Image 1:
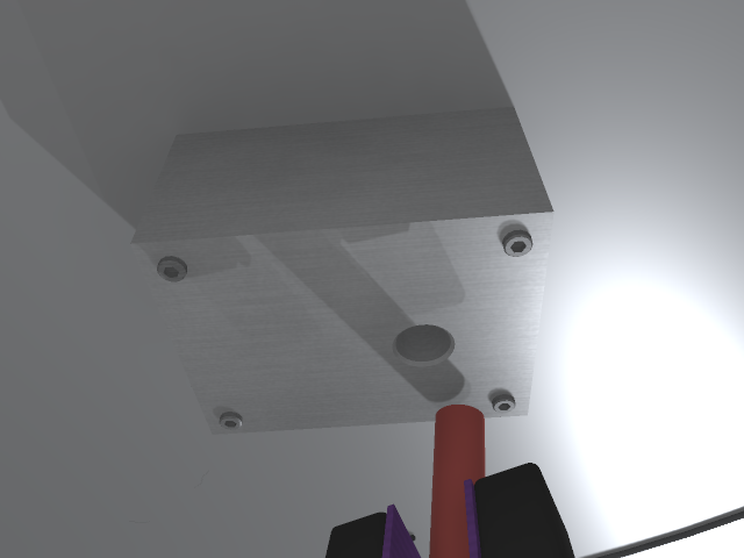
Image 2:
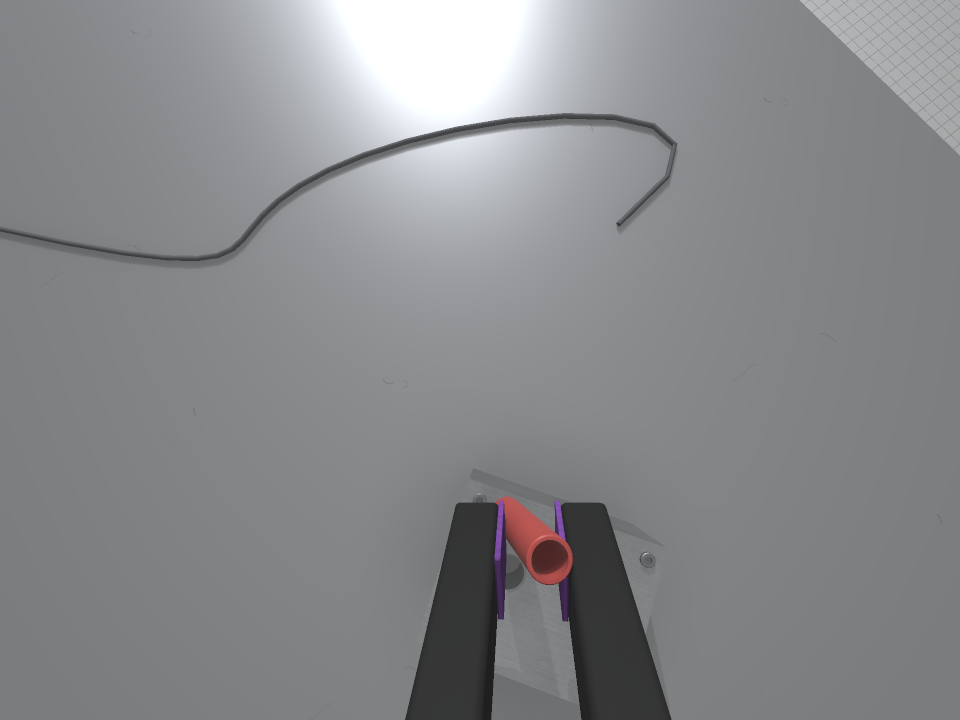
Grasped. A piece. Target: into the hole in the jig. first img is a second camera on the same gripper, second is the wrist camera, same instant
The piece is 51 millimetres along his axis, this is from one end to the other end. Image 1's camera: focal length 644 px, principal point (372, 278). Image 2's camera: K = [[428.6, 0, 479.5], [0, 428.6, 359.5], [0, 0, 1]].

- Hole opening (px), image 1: (423, 346)
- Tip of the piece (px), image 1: (459, 418)
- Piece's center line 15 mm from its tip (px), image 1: (458, 486)
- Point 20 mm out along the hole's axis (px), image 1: (432, 435)
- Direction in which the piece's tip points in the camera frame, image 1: [0.11, -0.71, 0.70]
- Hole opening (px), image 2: (508, 572)
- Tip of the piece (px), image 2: (506, 512)
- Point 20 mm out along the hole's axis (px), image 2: (511, 597)
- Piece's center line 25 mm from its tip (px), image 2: (523, 530)
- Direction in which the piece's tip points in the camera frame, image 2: [-0.12, 0.15, 0.98]
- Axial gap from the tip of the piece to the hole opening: 3.7 mm
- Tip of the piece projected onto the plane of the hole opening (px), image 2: (506, 510)
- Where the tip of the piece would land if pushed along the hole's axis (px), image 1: (457, 403)
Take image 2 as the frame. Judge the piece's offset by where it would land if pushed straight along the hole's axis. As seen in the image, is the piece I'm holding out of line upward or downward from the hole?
upward
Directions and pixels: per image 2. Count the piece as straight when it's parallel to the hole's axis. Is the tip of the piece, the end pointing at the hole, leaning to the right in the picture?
No
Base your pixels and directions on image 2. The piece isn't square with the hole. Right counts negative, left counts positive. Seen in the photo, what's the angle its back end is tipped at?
-8°
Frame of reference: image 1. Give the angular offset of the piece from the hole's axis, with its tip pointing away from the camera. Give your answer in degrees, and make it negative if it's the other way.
-2
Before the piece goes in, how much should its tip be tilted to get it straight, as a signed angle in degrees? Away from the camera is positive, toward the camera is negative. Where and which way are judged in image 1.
+2°
